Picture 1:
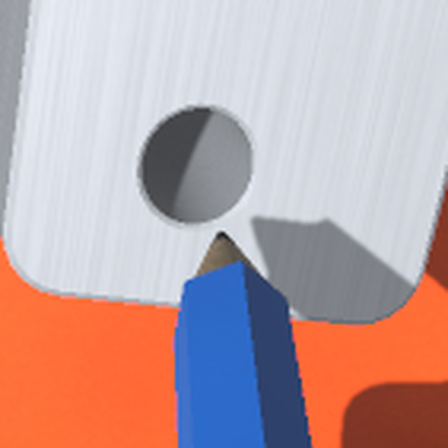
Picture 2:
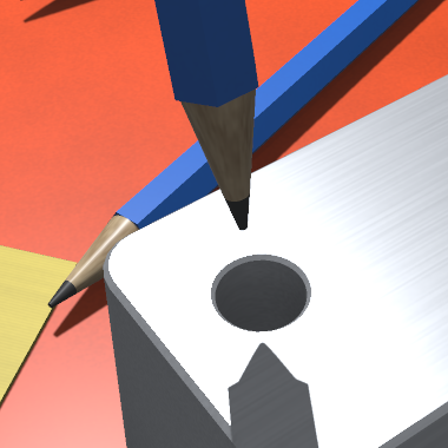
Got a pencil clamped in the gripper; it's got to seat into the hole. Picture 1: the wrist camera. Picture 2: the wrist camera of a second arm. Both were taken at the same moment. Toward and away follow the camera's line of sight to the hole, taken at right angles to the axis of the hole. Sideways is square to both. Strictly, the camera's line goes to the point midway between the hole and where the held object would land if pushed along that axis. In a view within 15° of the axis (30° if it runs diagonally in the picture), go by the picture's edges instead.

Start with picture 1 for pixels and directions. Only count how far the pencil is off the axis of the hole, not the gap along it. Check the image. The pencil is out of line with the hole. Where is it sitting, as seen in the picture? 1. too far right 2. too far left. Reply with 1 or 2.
2
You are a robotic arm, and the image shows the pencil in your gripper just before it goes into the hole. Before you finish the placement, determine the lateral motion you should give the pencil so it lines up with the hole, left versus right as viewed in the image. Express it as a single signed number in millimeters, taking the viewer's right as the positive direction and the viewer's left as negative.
+1 mm
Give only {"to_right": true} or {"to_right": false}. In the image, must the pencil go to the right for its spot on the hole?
{"to_right": true}
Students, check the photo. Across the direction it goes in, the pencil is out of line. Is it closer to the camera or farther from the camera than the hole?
Farther
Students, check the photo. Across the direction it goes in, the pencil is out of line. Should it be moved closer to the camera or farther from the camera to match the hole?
Closer
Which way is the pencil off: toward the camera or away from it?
Away from the camera, 2 mm.
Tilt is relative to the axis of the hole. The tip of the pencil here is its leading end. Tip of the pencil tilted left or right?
Right
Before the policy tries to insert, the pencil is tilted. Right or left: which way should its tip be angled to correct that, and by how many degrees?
Left, 8 degrees
